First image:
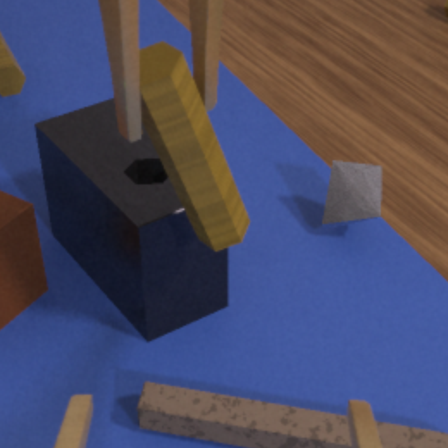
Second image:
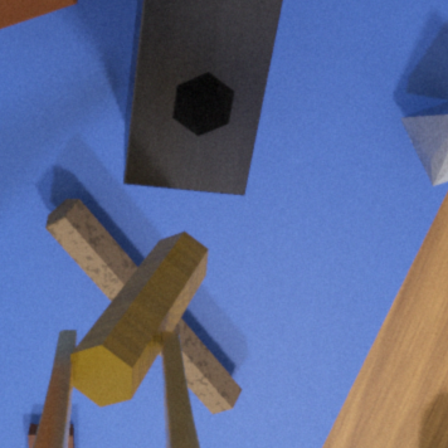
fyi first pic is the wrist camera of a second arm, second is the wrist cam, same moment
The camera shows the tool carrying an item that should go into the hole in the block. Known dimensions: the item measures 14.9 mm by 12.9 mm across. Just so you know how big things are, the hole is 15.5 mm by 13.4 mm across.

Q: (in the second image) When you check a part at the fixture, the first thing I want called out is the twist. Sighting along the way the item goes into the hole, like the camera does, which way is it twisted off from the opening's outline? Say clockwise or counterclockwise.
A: counterclockwise

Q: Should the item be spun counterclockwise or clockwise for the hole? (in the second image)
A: Clockwise

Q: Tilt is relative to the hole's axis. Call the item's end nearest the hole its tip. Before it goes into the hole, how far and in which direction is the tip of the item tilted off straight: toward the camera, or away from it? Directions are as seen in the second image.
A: 7° away from the camera

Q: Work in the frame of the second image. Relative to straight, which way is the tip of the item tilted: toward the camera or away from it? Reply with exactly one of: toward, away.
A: away

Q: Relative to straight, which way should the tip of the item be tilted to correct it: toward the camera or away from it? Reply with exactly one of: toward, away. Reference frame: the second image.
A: toward

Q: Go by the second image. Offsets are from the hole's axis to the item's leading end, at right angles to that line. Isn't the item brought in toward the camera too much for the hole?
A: No

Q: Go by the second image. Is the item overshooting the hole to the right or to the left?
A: left

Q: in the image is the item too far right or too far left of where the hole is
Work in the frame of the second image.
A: too far left

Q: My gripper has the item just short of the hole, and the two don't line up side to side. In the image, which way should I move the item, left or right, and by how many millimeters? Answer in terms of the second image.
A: Right, 10.9 mm

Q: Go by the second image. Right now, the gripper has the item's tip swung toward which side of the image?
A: Right
